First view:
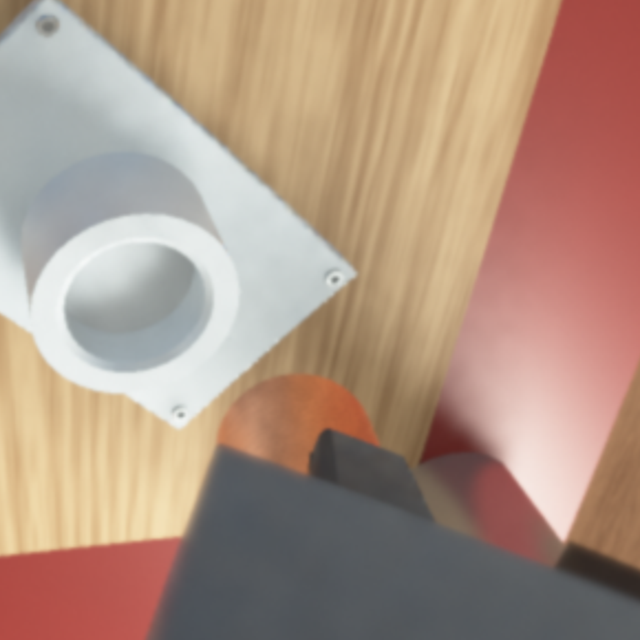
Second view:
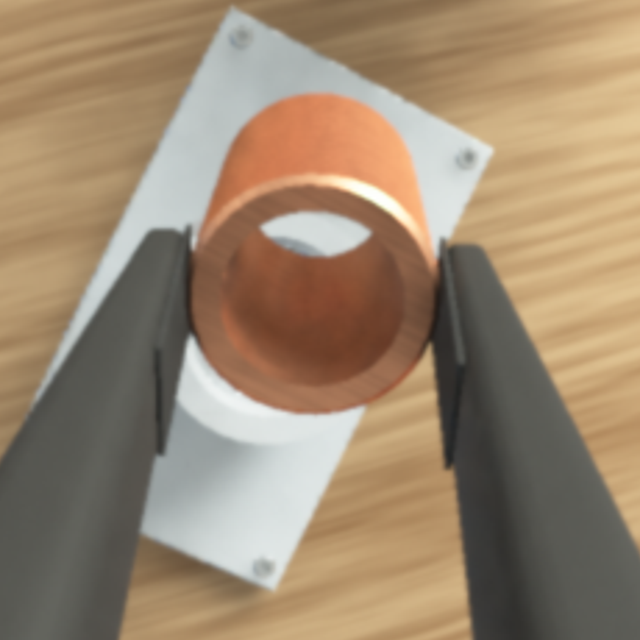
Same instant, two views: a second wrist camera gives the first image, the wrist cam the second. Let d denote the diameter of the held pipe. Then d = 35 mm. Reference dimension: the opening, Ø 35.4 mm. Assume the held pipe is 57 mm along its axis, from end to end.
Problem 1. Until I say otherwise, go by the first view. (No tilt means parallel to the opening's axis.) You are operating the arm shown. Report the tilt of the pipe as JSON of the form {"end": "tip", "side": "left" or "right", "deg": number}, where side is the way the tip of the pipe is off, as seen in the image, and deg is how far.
{"end": "tip", "side": "right", "deg": 6}
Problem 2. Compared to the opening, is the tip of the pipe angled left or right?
Right.
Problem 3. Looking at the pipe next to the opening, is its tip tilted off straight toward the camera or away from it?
Its tip is tilted off away from the camera.
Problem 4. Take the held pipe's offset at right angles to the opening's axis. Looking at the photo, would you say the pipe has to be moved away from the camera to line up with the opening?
No
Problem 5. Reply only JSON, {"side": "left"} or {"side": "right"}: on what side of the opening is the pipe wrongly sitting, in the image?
{"side": "right"}
